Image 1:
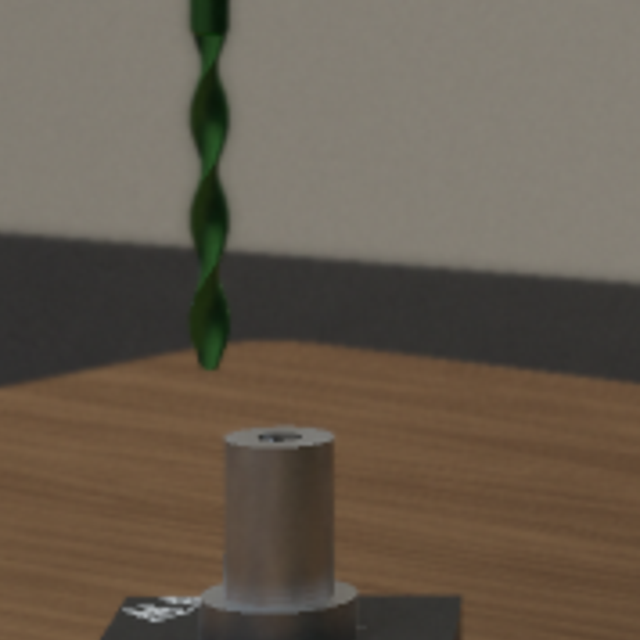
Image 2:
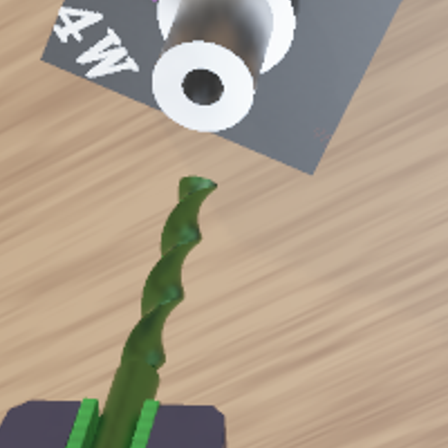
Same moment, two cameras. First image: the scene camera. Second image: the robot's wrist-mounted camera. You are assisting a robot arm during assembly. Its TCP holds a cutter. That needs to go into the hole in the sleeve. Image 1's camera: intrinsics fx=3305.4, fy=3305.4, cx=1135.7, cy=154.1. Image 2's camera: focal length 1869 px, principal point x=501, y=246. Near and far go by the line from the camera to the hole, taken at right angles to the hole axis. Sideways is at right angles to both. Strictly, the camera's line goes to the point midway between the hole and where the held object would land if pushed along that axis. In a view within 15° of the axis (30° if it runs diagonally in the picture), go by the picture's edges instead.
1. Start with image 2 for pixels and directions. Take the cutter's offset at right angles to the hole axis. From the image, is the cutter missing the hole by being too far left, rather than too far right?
No
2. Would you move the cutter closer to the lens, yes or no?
Yes
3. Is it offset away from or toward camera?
Away
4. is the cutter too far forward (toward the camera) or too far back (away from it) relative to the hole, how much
too far back, 5.8 mm
